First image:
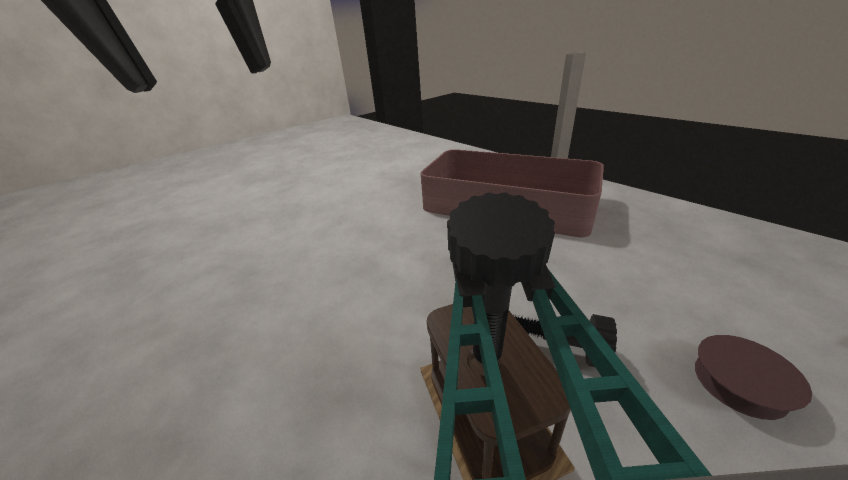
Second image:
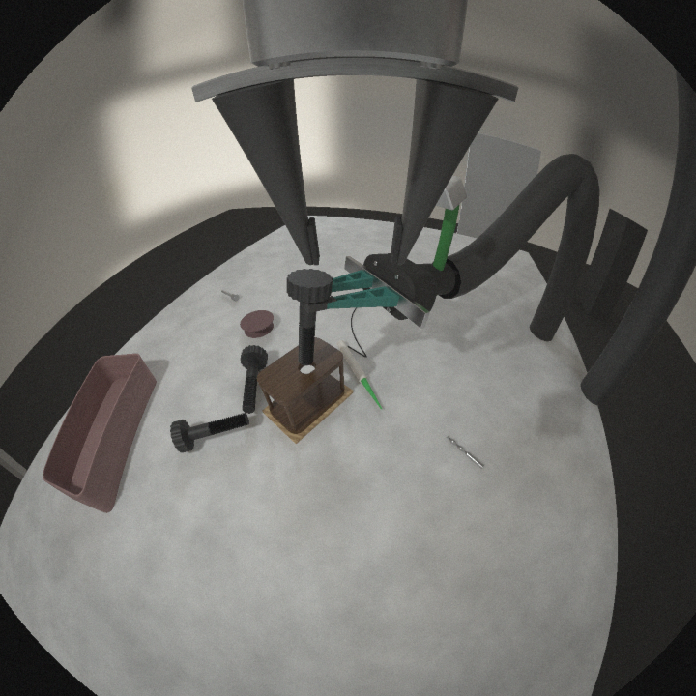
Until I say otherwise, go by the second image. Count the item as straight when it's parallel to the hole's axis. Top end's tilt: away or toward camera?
away

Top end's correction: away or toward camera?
toward

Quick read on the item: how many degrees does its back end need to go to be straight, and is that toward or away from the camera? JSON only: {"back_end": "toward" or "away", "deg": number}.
{"back_end": "toward", "deg": 2}

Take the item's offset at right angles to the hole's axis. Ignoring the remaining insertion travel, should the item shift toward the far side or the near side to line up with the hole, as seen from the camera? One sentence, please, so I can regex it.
It should shift toward the near side.

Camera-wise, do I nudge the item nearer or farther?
nearer

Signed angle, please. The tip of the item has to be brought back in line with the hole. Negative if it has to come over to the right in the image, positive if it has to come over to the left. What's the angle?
-9°
